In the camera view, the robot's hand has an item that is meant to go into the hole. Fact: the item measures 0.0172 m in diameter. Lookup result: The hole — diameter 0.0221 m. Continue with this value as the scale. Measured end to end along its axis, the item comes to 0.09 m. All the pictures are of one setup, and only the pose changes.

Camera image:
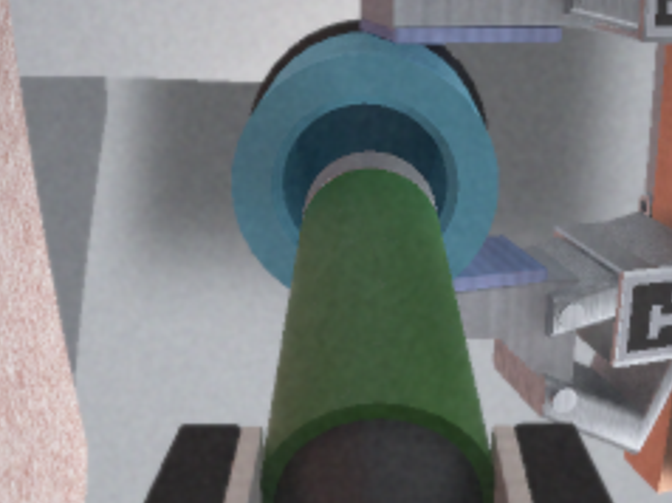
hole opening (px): [364, 187]
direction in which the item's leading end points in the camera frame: [-0.05, -0.43, 0.90]
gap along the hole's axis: 2 mm

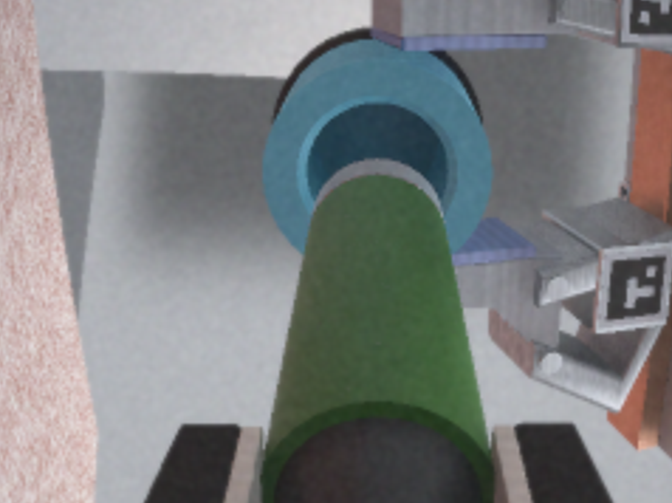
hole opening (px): [377, 174]
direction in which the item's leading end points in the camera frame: [-0.03, -0.41, 0.91]
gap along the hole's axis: 23 mm

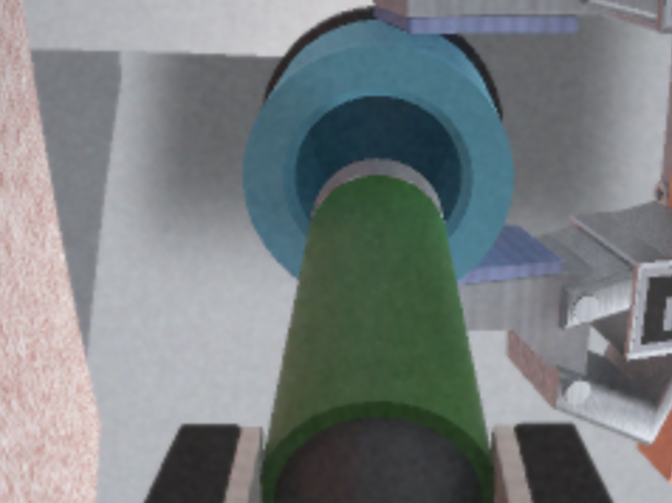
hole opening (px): [377, 180]
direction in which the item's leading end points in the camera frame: [-0.03, -0.41, 0.91]
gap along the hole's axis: 1 mm

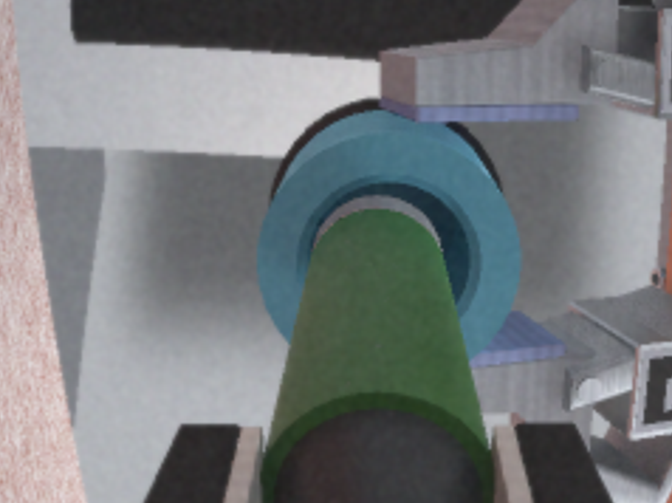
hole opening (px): [388, 265]
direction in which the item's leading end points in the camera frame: [-0.03, -0.33, 0.94]
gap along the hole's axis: 0 mm

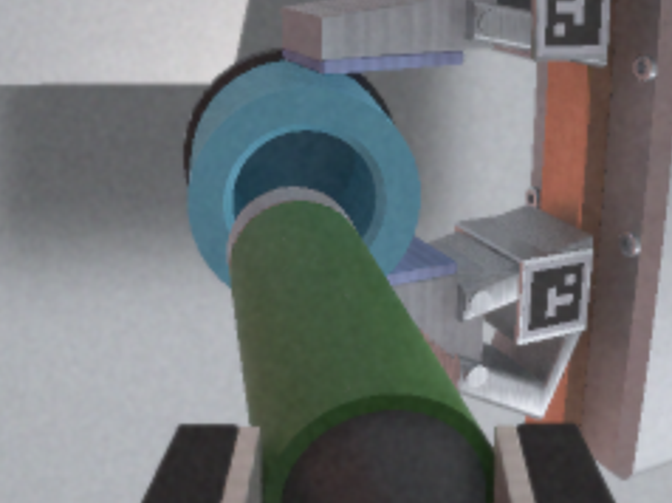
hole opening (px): [305, 203]
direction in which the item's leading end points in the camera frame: [-0.21, -0.35, 0.91]
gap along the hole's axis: 19 mm

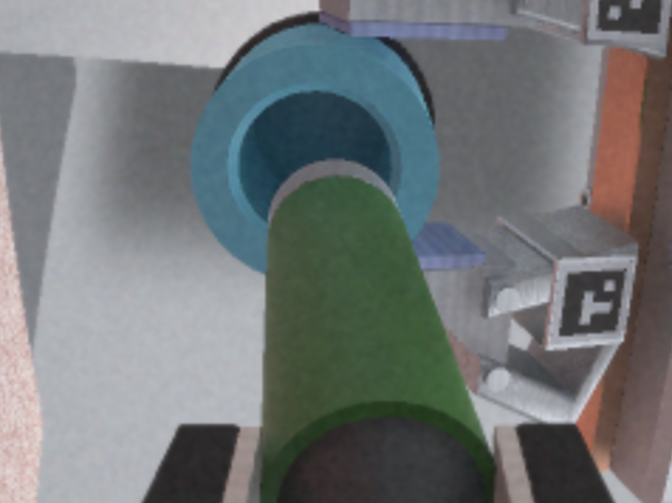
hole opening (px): [314, 169]
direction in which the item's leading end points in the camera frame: [-0.12, -0.41, 0.90]
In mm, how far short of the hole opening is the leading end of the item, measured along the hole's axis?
Can't tell exactly when looking along the axis: roughly 4 to 19 mm. A look from the side would settle it.

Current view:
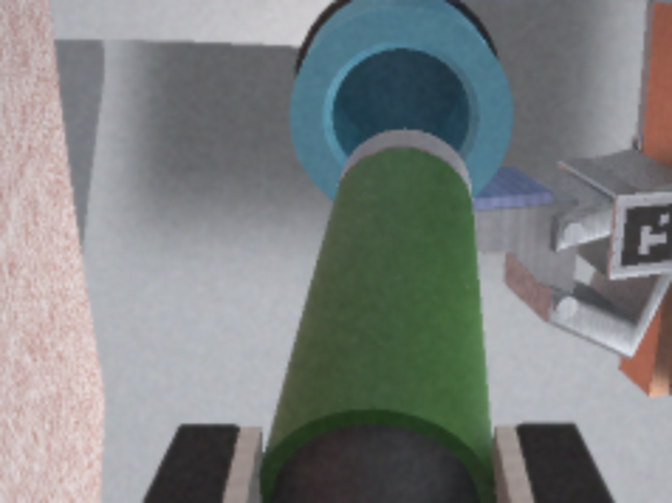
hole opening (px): [401, 118]
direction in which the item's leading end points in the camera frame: [0.03, -0.47, 0.88]
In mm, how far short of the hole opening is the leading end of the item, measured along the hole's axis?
Can't tell exactly when looking along the axis: roughly 22 to 38 mm. A look from the side would settle it.

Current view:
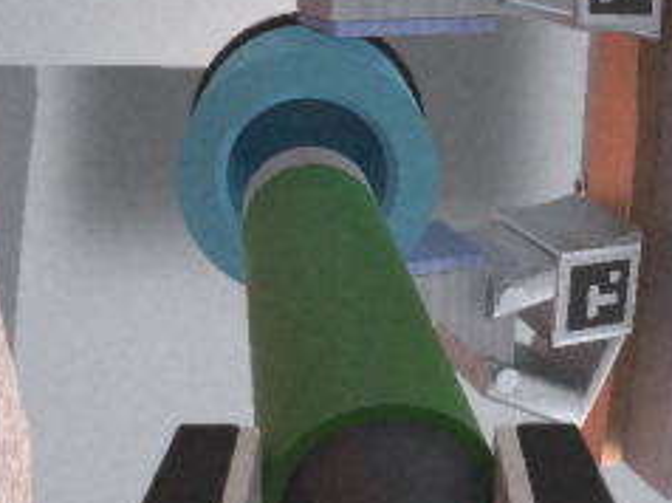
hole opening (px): [307, 180]
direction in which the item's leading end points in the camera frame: [-0.17, -0.44, 0.88]
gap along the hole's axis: 5 mm
